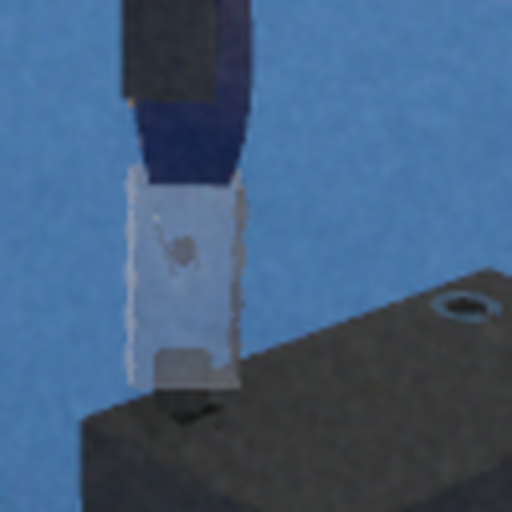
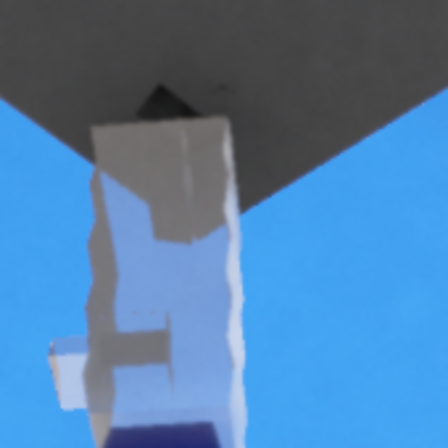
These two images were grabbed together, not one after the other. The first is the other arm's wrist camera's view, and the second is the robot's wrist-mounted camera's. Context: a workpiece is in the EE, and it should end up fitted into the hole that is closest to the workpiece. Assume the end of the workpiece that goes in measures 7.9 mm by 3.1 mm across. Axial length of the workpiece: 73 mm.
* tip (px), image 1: [180, 408]
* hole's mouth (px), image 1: [193, 412]
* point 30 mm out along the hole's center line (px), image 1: [198, 205]
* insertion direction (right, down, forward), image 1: [-0.06, 0.83, 0.56]
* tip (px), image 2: [169, 140]
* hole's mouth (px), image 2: [179, 123]
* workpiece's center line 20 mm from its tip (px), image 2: [169, 325]
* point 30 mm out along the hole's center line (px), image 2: [187, 415]
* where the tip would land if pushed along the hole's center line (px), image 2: [169, 138]
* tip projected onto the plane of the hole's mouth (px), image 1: [180, 409]
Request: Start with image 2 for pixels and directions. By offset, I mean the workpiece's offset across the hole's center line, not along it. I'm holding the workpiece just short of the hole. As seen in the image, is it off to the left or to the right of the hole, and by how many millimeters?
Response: To the left, 1 mm
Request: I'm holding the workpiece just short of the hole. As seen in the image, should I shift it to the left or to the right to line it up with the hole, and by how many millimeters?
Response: To the right, 1 mm
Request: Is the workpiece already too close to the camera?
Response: No
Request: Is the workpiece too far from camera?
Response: Yes
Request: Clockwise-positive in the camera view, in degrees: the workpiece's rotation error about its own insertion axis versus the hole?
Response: 37°
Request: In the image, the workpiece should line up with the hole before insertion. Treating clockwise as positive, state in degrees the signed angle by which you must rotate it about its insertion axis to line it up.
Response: -37°
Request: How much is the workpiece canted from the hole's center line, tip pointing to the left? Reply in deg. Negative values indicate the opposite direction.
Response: -1
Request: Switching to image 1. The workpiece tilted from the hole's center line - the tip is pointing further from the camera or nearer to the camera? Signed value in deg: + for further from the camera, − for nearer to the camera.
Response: -1
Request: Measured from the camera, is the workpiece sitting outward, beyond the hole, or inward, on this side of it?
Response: Outward
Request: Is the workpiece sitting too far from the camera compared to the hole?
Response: Yes
